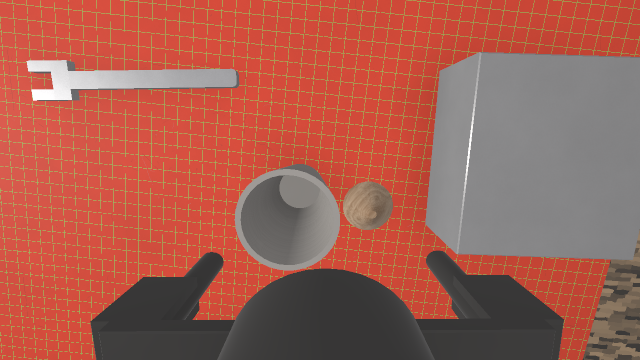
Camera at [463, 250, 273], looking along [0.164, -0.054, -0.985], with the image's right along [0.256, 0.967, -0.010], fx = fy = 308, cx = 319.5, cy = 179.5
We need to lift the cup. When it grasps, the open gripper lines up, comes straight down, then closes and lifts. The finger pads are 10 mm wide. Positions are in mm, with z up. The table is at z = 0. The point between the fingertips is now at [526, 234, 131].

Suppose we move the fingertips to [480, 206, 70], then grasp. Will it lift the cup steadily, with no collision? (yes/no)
no

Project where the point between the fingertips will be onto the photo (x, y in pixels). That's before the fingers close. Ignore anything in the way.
[266, 167]

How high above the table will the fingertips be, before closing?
70 mm

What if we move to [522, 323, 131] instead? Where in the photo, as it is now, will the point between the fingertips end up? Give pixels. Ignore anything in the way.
[504, 207]

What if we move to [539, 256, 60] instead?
[358, 226]

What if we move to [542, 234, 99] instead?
[330, 260]

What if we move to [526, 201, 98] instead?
[271, 248]

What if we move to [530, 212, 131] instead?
[282, 277]

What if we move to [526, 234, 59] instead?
[323, 216]

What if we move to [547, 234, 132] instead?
[335, 300]
